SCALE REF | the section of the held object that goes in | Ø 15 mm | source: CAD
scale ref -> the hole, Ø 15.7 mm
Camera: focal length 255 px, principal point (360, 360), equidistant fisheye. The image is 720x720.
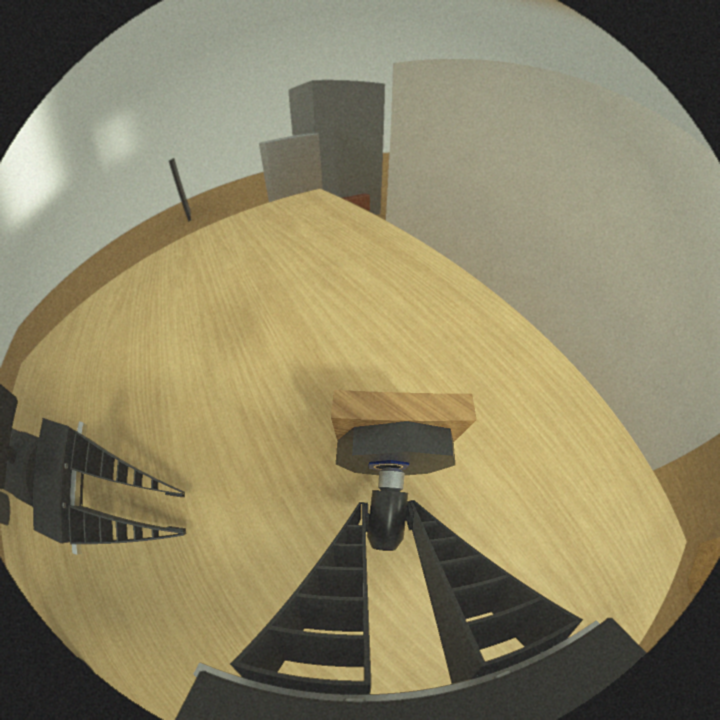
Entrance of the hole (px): (388, 467)
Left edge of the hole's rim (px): (375, 467)
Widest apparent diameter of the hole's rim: 26 px
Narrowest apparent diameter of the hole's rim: 5 px
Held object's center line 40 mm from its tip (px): (385, 534)
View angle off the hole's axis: 79°
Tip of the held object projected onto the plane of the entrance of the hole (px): (392, 466)
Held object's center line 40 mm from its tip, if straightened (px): (391, 534)
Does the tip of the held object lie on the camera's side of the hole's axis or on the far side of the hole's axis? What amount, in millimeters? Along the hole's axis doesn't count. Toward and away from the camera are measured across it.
Unclear from this view: somewhere between 14.0 mm to the camera's side and 0.0 mm. I'd look again from closer, or from another side.
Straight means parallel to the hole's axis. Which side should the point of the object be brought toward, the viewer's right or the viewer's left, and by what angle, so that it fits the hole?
The viewer's left, 4°
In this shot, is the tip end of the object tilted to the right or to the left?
It's tilted to the right.
